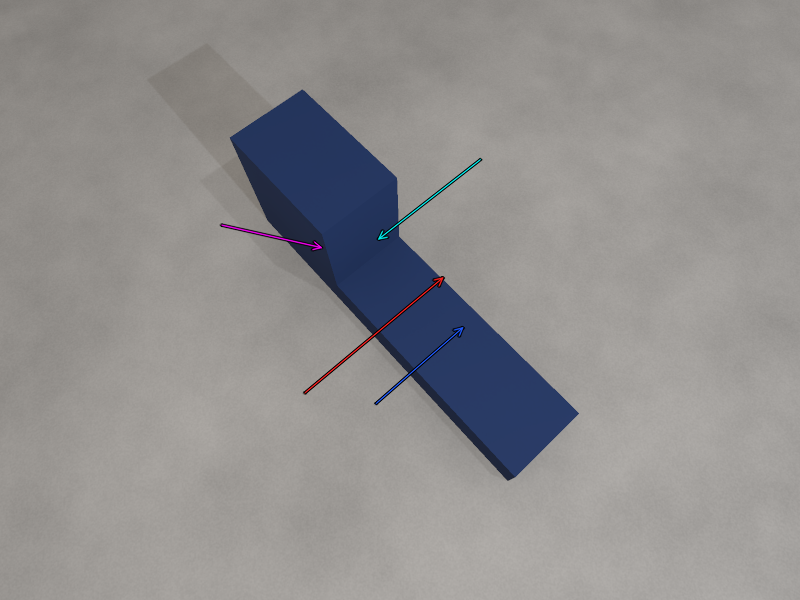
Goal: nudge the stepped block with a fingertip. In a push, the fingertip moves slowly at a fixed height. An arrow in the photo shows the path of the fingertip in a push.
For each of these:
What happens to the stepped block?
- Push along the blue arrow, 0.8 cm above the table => It slides, and turns counterclockwise by about 30° (seen from above).
